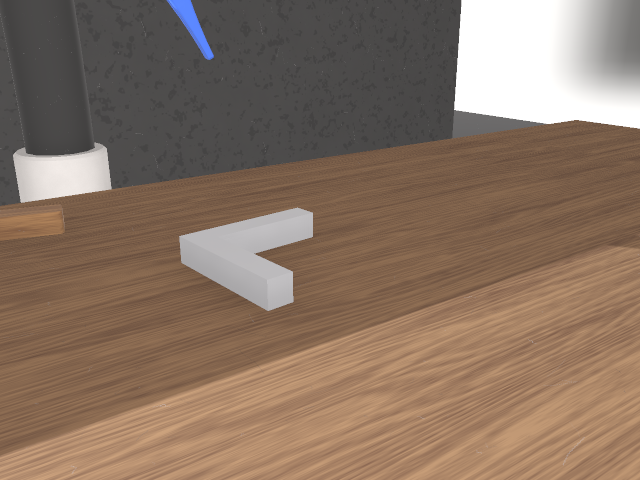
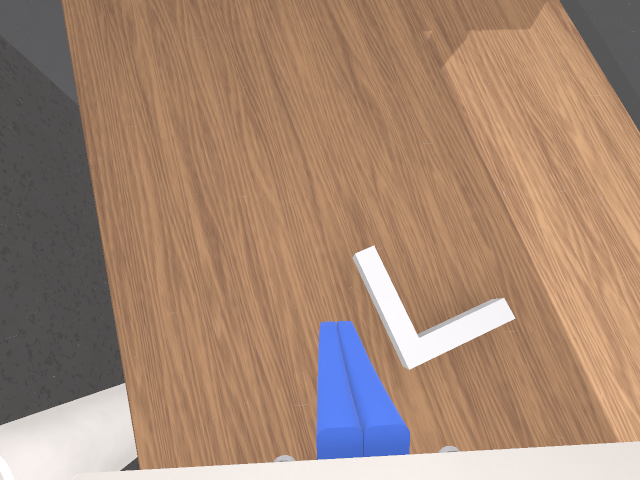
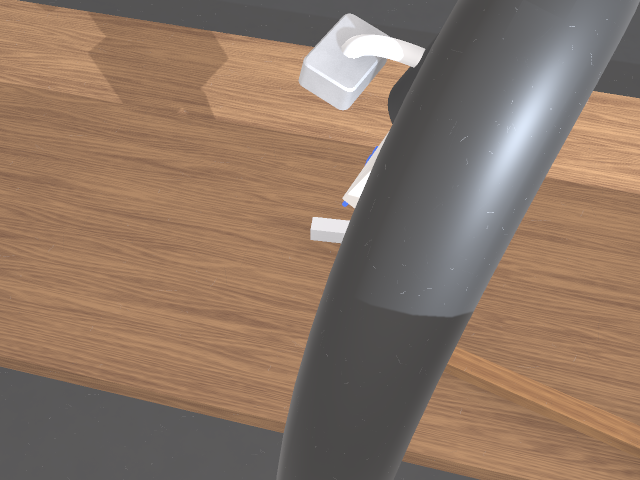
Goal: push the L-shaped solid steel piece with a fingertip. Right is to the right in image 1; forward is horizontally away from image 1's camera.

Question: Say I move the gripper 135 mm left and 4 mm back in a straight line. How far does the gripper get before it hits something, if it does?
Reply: All the way
